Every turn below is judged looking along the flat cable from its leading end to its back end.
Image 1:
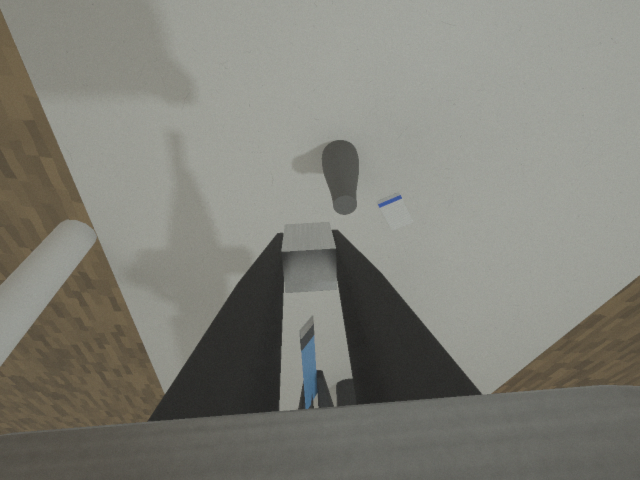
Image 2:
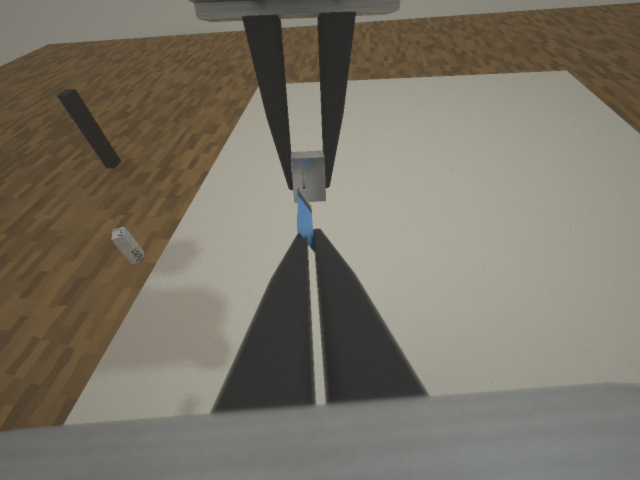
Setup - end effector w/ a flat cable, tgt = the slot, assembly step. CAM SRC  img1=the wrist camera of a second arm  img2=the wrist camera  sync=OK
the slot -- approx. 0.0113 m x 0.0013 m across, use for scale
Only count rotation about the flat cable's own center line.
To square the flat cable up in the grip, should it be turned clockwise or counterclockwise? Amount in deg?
31 degrees counterclockwise
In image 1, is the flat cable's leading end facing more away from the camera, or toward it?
toward
